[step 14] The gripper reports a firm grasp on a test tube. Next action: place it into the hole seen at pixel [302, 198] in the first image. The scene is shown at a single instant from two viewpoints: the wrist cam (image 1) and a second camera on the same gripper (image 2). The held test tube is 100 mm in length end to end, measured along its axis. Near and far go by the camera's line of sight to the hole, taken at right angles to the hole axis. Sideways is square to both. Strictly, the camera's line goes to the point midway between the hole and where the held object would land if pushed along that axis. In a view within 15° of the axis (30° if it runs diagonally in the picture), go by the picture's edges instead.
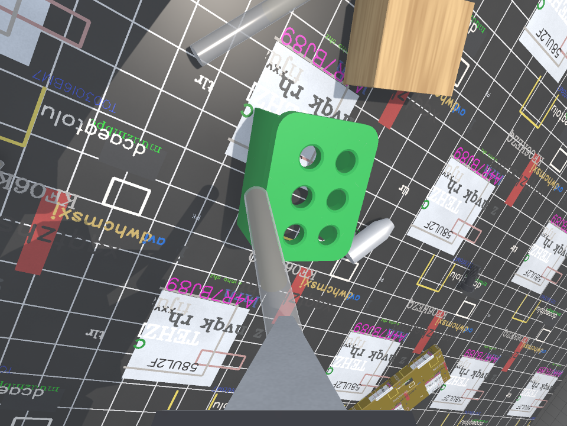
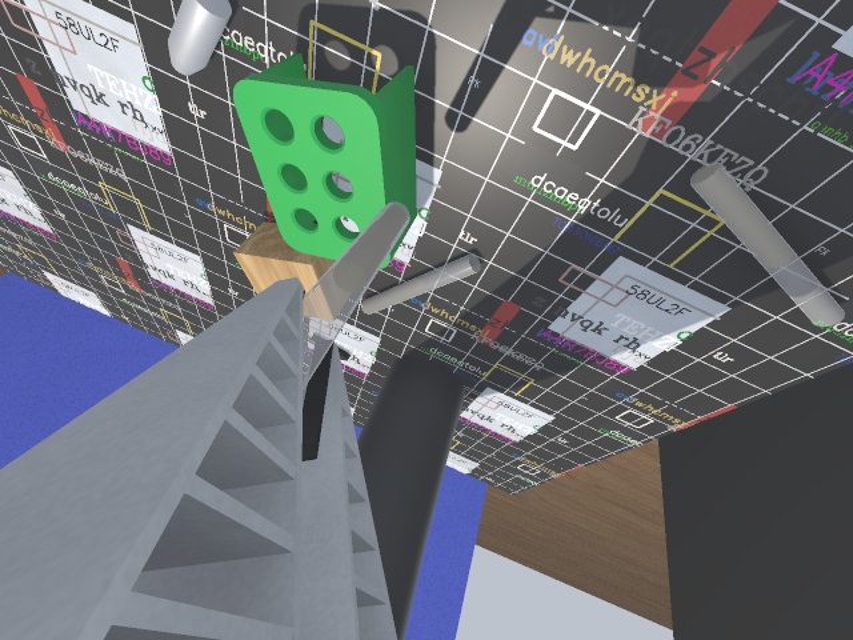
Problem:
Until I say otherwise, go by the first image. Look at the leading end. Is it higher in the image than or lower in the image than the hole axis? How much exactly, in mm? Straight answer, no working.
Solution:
higher, 8 mm
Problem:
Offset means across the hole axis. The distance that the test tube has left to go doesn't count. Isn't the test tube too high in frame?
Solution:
Yes
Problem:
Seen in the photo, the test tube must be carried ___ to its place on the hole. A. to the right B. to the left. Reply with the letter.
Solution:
A
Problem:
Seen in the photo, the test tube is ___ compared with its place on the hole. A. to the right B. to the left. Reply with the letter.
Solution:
B
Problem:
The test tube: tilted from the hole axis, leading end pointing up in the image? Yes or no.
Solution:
yes
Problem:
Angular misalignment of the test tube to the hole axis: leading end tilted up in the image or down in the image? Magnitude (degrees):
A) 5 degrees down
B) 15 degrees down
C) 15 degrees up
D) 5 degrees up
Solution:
C
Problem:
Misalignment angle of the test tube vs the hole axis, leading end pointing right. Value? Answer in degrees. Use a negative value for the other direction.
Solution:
+11
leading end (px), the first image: (255, 195)
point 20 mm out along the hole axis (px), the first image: (320, 211)
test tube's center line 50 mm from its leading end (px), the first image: (271, 271)
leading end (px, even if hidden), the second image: (396, 215)
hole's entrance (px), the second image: (337, 187)
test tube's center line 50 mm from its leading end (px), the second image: (356, 268)
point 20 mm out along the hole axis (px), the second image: (314, 213)
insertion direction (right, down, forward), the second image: [0.31, -0.73, 0.61]
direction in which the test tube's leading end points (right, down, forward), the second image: [0.17, -0.54, 0.83]
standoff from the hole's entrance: 8 mm
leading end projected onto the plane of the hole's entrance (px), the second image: (403, 204)
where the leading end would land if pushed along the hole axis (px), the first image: (250, 190)
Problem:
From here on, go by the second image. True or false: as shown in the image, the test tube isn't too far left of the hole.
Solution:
True
